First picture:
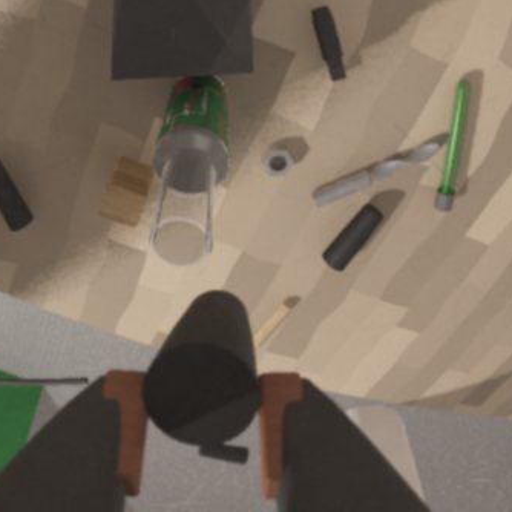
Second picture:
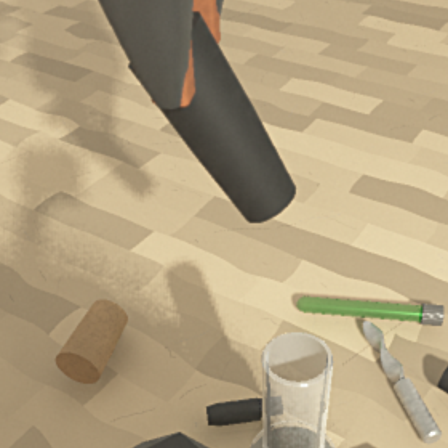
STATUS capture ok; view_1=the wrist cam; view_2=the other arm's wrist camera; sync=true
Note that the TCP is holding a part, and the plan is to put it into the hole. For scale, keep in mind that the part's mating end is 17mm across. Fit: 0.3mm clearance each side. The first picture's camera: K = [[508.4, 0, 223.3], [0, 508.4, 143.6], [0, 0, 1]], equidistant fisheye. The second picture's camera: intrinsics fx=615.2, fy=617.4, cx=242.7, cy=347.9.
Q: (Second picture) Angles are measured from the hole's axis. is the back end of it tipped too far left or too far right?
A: left
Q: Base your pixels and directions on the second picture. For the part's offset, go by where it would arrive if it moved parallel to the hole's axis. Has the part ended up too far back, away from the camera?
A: Yes
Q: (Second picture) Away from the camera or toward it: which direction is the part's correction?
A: Toward the camera.
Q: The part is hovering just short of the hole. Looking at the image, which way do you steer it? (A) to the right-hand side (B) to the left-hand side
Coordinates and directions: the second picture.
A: A
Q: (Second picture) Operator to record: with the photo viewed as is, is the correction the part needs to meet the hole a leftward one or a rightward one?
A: Rightward
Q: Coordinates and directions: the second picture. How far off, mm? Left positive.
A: 7.9 mm
